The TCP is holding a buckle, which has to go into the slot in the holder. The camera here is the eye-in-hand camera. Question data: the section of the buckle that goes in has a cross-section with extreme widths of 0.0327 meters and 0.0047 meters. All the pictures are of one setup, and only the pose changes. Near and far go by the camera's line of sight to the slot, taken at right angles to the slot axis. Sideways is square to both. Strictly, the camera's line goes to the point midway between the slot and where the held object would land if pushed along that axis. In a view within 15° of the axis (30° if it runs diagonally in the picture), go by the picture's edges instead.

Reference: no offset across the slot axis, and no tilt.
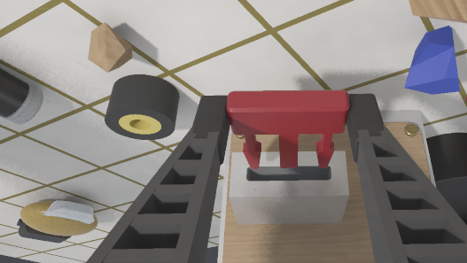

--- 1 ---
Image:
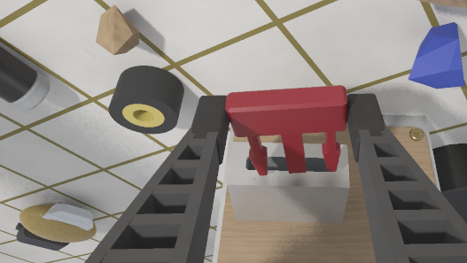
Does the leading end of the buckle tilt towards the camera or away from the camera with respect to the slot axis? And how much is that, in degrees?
away, 1°
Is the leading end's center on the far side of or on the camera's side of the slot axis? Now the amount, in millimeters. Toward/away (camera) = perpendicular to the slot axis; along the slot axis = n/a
camera's side, 4.7 mm
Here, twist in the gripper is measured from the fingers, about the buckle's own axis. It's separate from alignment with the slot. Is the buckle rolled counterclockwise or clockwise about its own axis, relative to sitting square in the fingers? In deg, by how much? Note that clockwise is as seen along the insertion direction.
0°
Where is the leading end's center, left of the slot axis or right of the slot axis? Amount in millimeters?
right, 3.2 mm
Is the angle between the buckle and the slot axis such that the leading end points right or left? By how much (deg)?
right, 5°

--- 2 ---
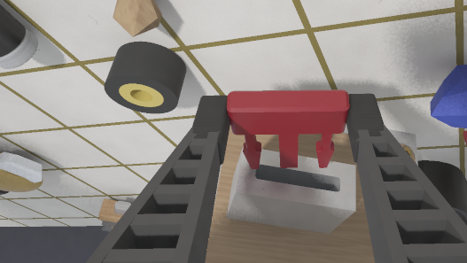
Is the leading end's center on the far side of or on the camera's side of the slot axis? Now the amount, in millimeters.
far side, 0.6 mm
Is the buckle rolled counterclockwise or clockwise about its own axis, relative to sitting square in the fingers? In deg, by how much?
0°
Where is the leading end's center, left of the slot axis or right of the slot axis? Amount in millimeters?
left, 6.4 mm
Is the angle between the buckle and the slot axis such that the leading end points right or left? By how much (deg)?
right, 12°

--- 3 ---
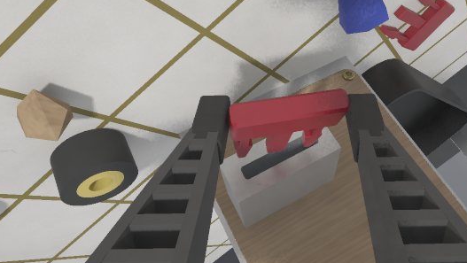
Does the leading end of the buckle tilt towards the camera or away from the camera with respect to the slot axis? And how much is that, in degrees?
away, 11°
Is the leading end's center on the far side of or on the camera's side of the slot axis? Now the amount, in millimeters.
camera's side, 0.3 mm
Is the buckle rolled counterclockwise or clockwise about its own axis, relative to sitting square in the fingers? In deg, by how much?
counterclockwise, 11°
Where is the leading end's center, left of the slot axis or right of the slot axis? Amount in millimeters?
left, 2.4 mm
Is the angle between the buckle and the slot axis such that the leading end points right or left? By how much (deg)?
left, 7°

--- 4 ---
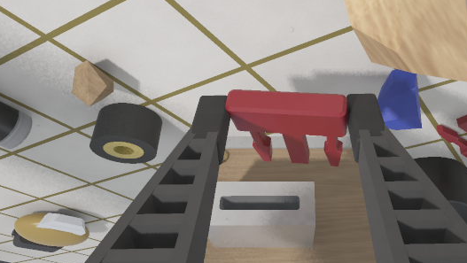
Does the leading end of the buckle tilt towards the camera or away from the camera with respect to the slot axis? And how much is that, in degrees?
away, 3°
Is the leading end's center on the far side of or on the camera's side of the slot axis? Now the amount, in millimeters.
far side, 6.9 mm
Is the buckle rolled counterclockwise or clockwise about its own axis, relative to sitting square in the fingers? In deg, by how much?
clockwise, 8°
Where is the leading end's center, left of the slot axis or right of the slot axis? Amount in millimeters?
right, 17.7 mm
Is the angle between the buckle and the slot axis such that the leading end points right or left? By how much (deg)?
right, 7°

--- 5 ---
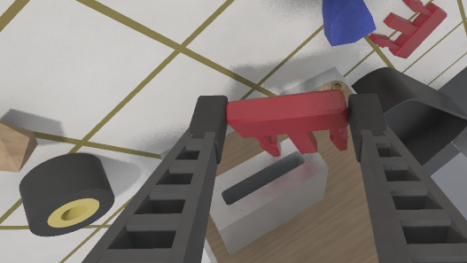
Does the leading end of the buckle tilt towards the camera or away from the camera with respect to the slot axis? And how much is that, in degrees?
away, 9°
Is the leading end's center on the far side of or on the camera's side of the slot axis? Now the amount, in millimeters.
far side, 10.1 mm
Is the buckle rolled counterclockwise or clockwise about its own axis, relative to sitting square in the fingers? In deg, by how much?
counterclockwise, 1°
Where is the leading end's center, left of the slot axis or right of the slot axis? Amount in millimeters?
right, 17.8 mm
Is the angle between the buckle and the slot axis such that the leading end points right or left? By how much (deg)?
right, 12°

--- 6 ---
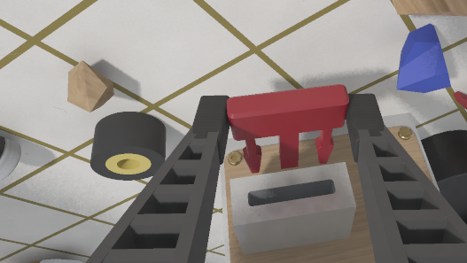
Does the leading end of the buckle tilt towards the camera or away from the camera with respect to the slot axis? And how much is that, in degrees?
away, 3°
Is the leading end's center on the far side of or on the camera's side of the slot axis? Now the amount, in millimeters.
far side, 8.1 mm
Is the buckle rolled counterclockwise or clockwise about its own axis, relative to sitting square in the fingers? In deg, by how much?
counterclockwise, 7°
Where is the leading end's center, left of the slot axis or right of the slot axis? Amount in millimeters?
left, 0.3 mm
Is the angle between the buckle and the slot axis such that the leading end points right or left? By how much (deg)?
left, 1°

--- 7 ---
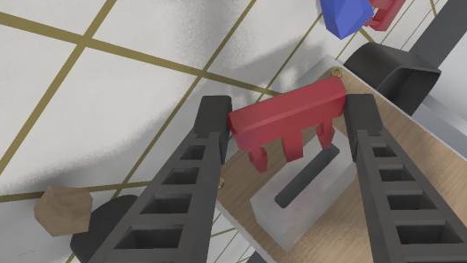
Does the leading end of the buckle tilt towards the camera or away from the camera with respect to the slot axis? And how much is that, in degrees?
away, 3°
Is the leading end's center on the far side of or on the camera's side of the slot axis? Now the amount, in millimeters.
far side, 3.6 mm
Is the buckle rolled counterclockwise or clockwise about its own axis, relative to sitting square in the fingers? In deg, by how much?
counterclockwise, 20°
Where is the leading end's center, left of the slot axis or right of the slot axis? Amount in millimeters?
left, 5.7 mm
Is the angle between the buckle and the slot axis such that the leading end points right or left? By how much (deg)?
right, 1°
